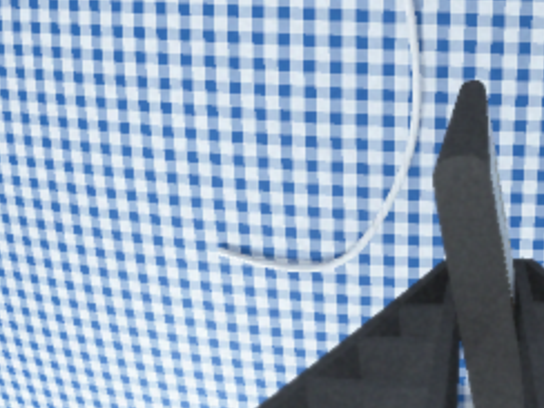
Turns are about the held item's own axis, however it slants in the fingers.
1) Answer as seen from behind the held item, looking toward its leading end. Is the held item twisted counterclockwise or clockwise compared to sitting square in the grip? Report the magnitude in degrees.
8° counterclockwise

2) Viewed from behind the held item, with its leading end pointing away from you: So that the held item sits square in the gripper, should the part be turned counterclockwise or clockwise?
clockwise

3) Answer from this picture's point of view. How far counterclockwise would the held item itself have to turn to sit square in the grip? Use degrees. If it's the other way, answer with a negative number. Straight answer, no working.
-8

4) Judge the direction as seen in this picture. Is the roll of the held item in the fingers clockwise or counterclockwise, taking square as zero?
counterclockwise
